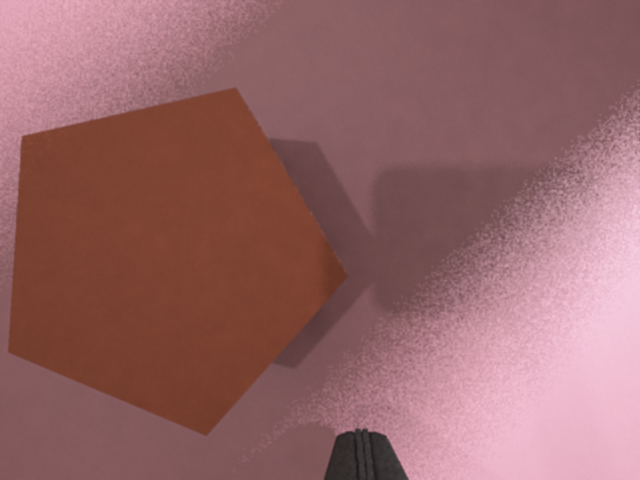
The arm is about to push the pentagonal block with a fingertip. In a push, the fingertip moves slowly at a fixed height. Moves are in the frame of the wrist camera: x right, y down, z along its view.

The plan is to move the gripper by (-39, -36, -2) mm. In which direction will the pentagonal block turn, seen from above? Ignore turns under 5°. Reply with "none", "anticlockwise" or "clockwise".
clockwise
